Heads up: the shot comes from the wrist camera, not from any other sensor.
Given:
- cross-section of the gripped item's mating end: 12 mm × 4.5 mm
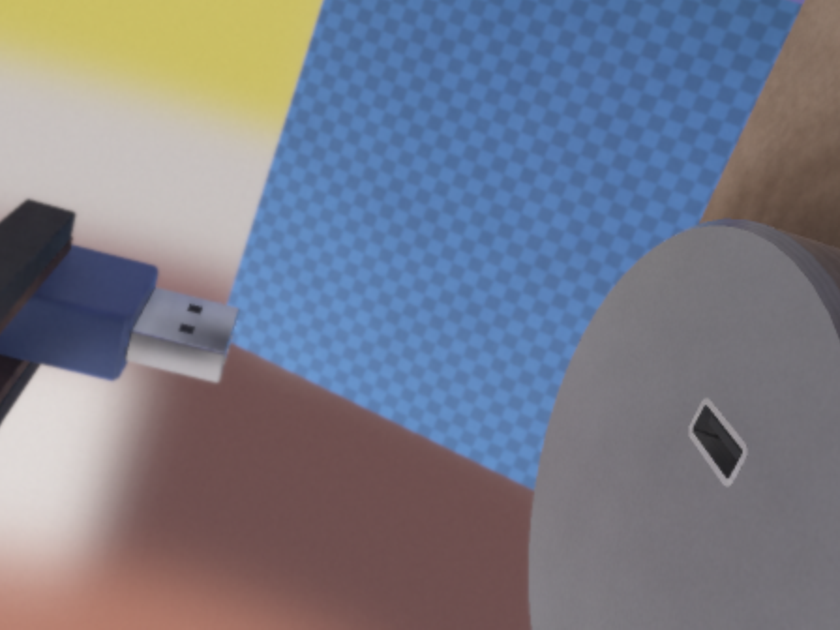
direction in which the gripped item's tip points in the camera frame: [0.96, 0.26, 0.09]
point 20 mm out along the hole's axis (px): (595, 404)
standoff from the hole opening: 7.44 cm

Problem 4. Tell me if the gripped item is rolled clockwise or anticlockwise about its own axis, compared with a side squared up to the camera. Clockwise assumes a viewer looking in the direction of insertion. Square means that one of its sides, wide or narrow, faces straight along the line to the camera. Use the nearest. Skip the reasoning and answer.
clockwise
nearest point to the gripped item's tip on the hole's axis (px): (243, 299)

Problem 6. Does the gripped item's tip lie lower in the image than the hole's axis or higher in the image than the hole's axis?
lower

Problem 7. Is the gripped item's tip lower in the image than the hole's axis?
yes
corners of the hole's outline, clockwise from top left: (705, 403), (743, 451), (728, 480), (691, 430)

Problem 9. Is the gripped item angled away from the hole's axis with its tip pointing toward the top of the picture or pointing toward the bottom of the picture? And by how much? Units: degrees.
up, 2 degrees

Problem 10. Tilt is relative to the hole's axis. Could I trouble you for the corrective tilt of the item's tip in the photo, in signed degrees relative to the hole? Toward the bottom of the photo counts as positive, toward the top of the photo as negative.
+2°
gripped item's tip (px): (230, 344)

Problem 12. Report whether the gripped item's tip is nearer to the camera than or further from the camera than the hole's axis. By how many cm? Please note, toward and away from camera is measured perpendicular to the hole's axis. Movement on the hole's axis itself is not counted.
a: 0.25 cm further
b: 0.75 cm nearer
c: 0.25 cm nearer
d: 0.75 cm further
b

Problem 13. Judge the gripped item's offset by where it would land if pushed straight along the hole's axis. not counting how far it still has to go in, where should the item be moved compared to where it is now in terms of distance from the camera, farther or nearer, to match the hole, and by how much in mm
farther, 7.5 mm
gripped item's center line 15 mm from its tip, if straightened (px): (118, 311)
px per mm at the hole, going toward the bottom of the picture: 6.8
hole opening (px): (716, 440)
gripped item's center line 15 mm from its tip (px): (117, 316)
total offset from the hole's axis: 0.97 cm
